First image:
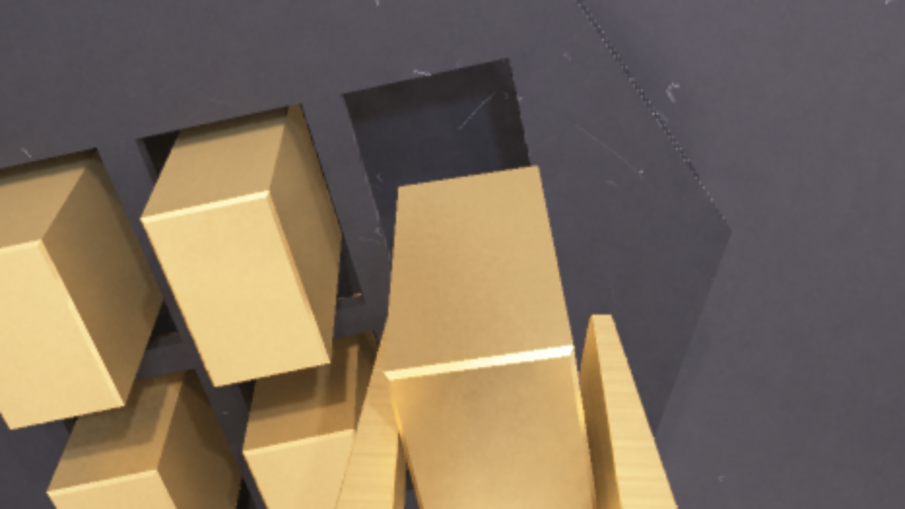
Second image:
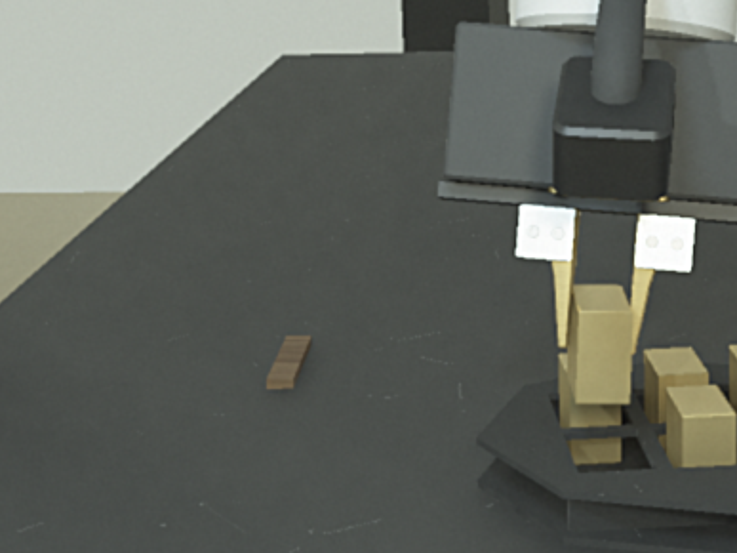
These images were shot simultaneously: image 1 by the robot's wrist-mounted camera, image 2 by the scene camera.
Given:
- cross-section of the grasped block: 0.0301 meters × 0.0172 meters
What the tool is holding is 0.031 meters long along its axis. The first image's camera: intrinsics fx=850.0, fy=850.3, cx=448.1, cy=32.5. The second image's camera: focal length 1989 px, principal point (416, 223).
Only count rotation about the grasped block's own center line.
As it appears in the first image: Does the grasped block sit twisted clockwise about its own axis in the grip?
No
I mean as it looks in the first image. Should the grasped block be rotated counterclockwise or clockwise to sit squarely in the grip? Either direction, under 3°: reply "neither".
Clockwise
